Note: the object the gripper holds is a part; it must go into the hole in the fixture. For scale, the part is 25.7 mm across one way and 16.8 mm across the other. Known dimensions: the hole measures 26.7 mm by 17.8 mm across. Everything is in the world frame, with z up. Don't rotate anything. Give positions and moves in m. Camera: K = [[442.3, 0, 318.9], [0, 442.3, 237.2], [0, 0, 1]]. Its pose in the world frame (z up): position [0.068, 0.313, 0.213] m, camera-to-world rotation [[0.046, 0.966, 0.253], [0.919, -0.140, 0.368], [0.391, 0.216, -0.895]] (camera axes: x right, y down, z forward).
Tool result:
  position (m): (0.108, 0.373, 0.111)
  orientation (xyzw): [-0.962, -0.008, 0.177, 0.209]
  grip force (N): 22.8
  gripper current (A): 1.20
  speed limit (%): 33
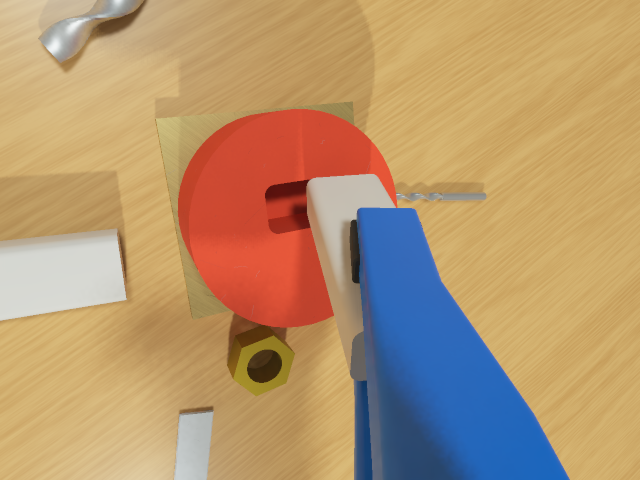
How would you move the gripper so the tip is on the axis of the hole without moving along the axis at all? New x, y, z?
(0.111, 0.361, 0.111)
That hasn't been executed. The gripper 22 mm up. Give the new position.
(0.108, 0.373, 0.133)
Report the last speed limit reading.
33%
